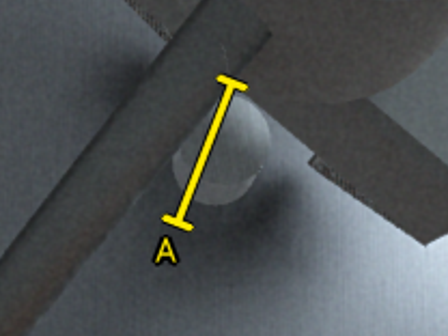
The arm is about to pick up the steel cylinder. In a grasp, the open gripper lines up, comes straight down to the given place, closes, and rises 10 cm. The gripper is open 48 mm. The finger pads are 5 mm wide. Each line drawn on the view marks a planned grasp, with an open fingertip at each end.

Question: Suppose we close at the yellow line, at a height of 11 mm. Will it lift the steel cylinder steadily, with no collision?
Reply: Yes.
